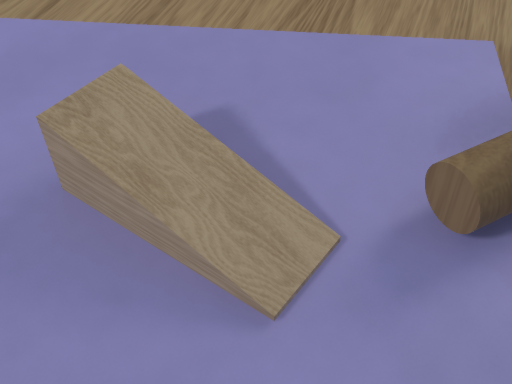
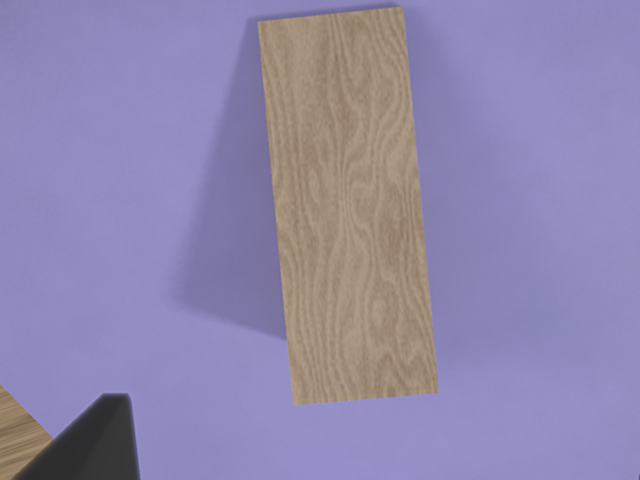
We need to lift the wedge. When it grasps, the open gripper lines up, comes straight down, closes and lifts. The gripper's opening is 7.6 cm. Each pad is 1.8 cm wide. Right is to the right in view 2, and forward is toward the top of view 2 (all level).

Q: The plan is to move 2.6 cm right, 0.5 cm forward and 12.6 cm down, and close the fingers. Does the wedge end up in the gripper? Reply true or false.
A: false

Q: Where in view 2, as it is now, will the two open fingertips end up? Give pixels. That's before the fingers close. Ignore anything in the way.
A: (317, 198) and (541, 197)
